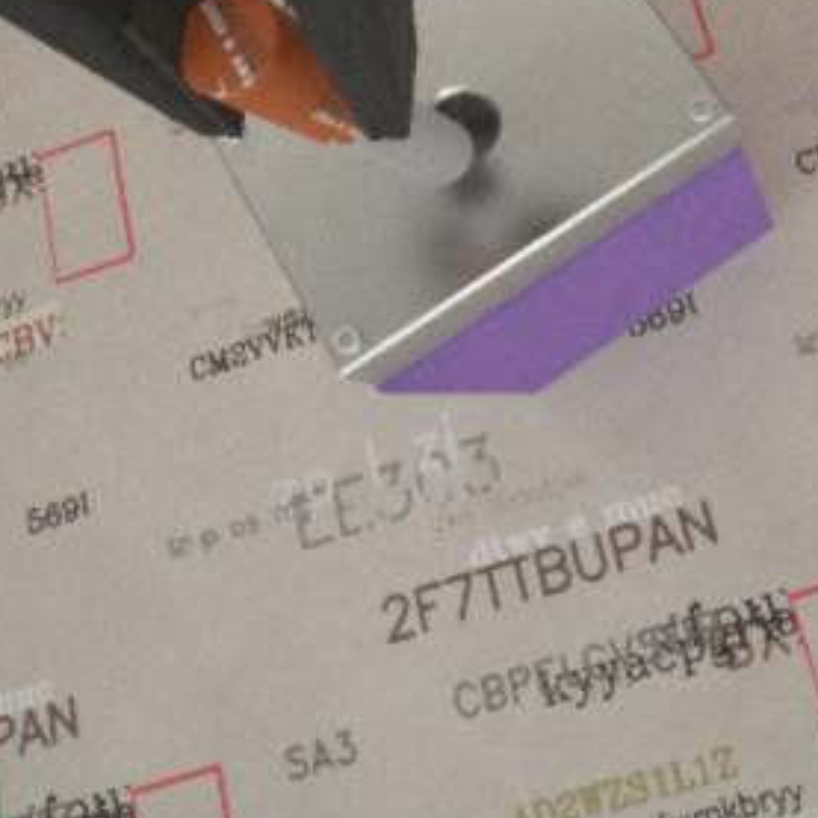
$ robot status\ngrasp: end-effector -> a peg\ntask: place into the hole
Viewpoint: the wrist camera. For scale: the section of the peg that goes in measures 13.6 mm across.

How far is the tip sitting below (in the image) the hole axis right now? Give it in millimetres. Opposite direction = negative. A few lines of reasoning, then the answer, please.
Tip at (446, 154), hole at (460, 124)
Gap along the axis ≈ 10.9 mm
Pushed straight in, it lands at (459, 168)
Its miss has a component of 44.0 px down in the image
Scale that way ≈ 4.35 px/mm
Offset = 44.0 / 4.35 = 10.1 mm
Answer: 10.1
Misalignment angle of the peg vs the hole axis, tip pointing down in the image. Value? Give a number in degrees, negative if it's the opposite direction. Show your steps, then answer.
Tip at (446, 154)
50 mm back along its center line: (322, 90)
If it were straight, that would be at (361, 69)
The difference has a component of 19.1 px down in the image
At about 5.76 px/mm, that's 19.1 / 5.76 = 3.3 mm
Its rear end leans asin(3.3 / 50) = 4° that way, so its tip points up in the image
Answer: -4
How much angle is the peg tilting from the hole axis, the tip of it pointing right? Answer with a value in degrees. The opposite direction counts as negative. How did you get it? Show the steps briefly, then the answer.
Tip at (446, 154)
50 mm back along its center line: (322, 90)
If it were straight, that would be at (361, 69)
The difference has a component of 38.6 px left
At about 5.93 px/mm, that's 38.6 / 5.93 = 6.5 mm
Its rear end leans asin(6.5 / 50) = 7° that way, so its tip points right
Answer: 7
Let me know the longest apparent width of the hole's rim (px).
74
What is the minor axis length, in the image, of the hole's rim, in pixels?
68
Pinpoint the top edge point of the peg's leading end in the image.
(446, 132)
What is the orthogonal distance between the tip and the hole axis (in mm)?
10.1
